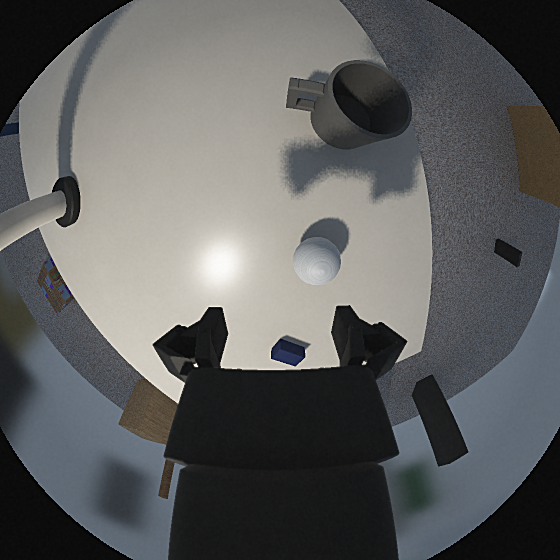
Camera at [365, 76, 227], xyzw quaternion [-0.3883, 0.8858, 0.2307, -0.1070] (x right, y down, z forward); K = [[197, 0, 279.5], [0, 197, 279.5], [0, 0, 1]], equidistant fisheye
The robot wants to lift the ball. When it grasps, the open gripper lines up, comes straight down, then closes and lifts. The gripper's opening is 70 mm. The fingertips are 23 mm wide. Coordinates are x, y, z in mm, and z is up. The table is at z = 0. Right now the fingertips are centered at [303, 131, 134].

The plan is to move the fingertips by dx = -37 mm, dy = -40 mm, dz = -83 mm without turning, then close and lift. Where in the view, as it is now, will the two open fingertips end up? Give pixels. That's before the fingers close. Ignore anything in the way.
[298, 265] and [363, 265]

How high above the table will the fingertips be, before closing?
50 mm

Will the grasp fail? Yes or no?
Yes
